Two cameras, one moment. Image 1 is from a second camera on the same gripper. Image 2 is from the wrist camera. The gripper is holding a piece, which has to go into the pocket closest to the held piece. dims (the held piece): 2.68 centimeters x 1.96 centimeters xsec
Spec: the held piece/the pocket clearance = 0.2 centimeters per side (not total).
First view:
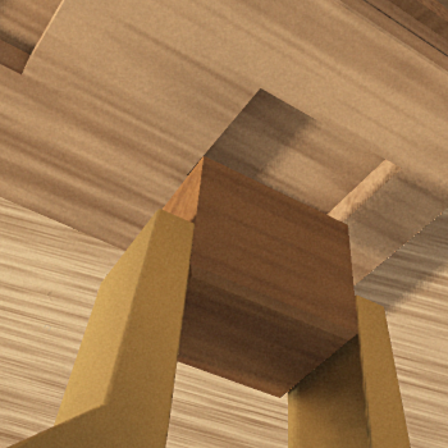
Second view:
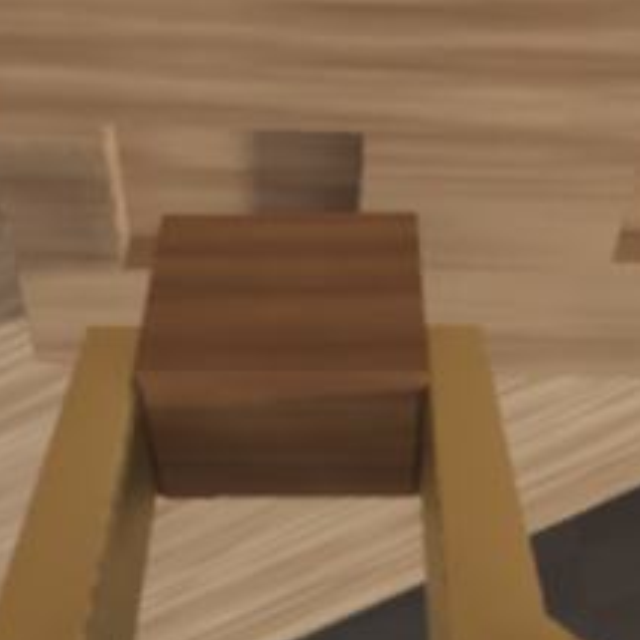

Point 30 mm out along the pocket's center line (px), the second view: (212, 400)
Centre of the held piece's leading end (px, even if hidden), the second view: (293, 272)
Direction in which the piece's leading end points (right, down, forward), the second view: [0.00, -0.65, 0.76]
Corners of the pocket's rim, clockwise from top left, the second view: (100, 124), (364, 132), (356, 275), (121, 268)
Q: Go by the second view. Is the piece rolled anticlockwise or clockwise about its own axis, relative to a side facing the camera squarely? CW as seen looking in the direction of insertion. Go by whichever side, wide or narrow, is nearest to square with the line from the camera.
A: Anticlockwise
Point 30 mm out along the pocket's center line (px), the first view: (297, 306)
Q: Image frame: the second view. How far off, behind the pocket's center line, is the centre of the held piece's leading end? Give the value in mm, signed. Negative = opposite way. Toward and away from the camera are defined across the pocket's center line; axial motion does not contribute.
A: -3.9
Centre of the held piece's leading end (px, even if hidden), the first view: (246, 224)
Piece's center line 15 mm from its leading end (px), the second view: (287, 378)
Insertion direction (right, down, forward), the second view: [0.00, -0.65, 0.76]
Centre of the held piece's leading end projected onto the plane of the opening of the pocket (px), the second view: (298, 186)
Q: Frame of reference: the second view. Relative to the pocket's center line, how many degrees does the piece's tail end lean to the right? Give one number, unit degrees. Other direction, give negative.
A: 0
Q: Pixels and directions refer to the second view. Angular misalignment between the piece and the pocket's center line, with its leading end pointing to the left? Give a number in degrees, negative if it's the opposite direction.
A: 0
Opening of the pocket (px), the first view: (294, 171)
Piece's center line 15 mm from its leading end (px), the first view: (242, 297)
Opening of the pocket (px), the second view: (236, 204)
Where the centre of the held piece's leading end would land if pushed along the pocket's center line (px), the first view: (248, 164)
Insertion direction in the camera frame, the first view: [-0.01, -0.65, 0.76]
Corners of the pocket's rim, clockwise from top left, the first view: (260, 88), (401, 168), (322, 241), (186, 175)
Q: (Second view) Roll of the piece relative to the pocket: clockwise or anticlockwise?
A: Anticlockwise
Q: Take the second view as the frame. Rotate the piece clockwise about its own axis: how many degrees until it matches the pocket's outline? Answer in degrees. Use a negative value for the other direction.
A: 2
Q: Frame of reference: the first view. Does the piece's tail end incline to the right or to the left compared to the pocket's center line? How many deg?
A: 0°
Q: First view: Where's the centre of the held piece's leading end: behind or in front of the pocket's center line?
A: In front
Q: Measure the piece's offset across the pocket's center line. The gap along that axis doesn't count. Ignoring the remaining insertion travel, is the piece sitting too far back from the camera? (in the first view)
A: No.
